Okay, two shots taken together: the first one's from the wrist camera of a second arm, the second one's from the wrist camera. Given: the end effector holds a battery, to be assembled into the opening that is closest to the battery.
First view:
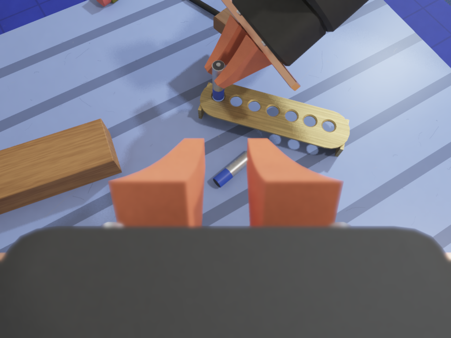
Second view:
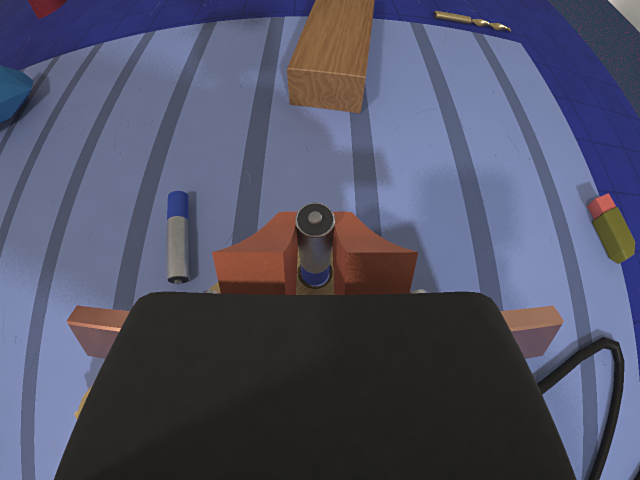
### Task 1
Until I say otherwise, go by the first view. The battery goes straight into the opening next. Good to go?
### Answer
Yes. It's lined up and straight, so slide it straight in.
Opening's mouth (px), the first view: (218, 95)
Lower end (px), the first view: (218, 95)
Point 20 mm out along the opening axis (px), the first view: (218, 83)
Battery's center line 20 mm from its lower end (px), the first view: (218, 82)
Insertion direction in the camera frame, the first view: [-0.02, 0.37, 0.93]
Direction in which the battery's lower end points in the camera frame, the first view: [-0.02, 0.37, 0.93]
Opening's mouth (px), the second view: (315, 272)
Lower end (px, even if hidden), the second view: (315, 272)
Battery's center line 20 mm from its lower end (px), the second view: (315, 252)
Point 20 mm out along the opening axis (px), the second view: (315, 253)
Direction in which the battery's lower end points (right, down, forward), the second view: [0.00, 0.41, 0.91]
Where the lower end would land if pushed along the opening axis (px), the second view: (315, 272)
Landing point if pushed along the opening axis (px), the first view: (218, 95)
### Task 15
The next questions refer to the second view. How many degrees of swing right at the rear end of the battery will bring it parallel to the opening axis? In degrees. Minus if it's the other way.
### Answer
0
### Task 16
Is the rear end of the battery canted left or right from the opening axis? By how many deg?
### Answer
0°
